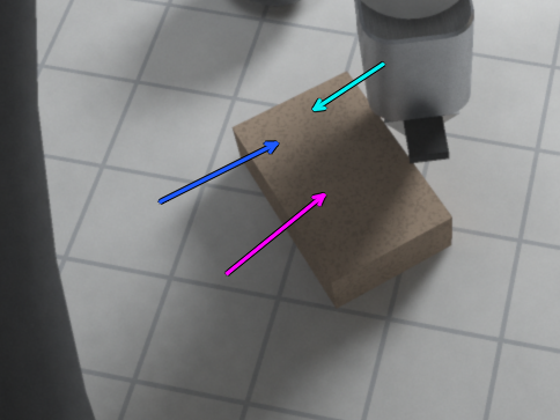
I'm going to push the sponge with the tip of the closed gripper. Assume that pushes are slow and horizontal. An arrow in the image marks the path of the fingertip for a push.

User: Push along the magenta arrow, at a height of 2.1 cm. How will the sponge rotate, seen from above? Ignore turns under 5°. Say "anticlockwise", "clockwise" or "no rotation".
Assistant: no rotation
